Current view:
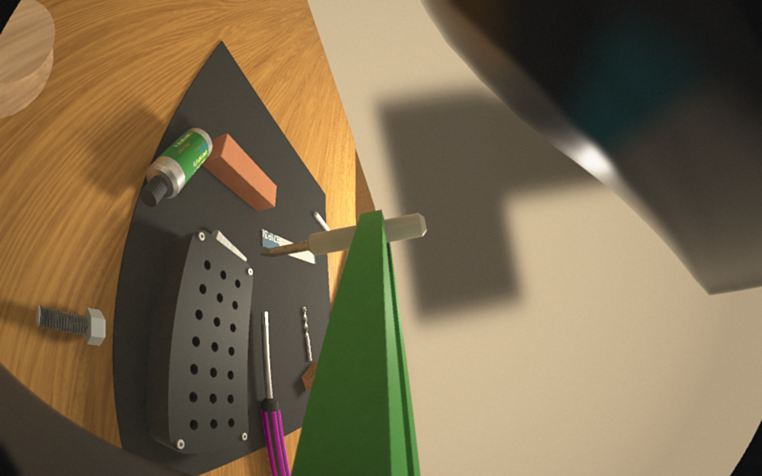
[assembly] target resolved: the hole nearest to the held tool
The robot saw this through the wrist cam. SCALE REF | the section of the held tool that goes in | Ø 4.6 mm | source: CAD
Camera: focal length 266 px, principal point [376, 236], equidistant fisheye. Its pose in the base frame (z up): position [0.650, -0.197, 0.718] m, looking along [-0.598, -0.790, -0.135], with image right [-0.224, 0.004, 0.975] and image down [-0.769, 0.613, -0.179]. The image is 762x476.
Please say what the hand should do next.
It's lined up and straight, so slide it straight in.
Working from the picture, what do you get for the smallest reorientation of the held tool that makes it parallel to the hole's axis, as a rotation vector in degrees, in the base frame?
[0, 0, 0]
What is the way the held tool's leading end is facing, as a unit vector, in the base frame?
[0.00, 0.01, -1.00]
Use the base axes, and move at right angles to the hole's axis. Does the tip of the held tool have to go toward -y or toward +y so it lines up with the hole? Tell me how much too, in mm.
0.3 mm +y
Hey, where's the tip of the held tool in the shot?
[260, 254]
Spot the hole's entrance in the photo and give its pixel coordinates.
[207, 264]
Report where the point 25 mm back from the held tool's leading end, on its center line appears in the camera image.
[307, 245]
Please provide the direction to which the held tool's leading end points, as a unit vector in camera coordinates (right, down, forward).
[-0.98, 0.18, 0.13]
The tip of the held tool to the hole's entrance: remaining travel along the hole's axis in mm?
36.9 mm
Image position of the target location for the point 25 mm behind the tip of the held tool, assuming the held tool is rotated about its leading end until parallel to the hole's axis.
[307, 245]
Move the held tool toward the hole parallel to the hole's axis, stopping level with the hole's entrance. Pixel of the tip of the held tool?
[207, 264]
